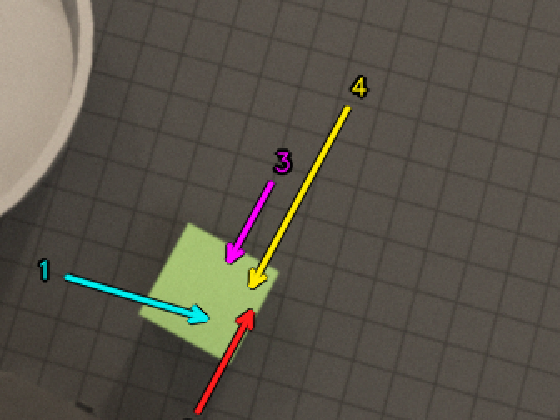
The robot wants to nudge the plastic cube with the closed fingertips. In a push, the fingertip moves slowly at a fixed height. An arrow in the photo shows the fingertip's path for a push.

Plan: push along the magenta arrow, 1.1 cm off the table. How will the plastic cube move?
It slides along with almost no turn.

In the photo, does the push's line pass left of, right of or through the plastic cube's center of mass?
Through it

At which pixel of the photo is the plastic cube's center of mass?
(211, 293)

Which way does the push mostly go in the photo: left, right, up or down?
down
